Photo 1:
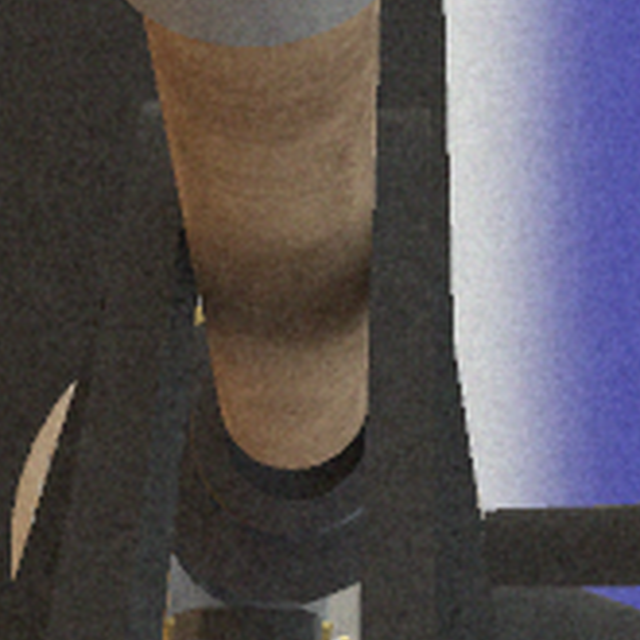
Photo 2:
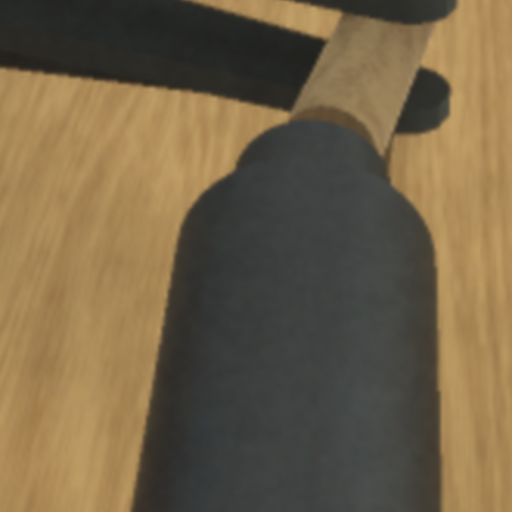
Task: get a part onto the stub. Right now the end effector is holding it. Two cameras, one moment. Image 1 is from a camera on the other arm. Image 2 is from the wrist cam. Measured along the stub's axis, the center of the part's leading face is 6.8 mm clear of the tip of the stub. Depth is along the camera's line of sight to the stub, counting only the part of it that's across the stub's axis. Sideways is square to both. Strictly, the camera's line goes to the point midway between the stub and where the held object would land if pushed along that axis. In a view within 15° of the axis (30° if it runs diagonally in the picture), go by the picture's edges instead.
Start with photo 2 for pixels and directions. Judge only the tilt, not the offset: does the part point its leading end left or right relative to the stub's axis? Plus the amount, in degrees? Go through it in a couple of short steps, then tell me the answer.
Leading end at (312, 186)
30 mm back along its center line: (297, 391)
If it were straight, that would be at (230, 364)
The difference has a component of 72.2 px right
At about 11.7 px/mm, that's 72.2 / 11.7 = 6.2 mm
Its back end leans asin(6.2 / 30) = 12° that way, so its leading end points left
So: Left, 12 degrees
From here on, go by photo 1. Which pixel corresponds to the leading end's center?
(296, 425)
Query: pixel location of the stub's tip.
(294, 395)
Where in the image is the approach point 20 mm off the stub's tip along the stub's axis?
(301, 474)
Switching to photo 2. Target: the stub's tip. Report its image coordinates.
(328, 153)
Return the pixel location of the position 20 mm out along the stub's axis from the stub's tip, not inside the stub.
(280, 258)
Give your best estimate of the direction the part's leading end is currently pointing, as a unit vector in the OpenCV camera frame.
[-0.01, -0.74, 0.67]
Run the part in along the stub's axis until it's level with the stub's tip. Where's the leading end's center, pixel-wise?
(327, 153)
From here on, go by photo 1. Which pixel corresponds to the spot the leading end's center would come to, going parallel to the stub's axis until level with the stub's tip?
(294, 396)
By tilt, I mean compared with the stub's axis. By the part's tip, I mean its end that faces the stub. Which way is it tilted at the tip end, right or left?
right
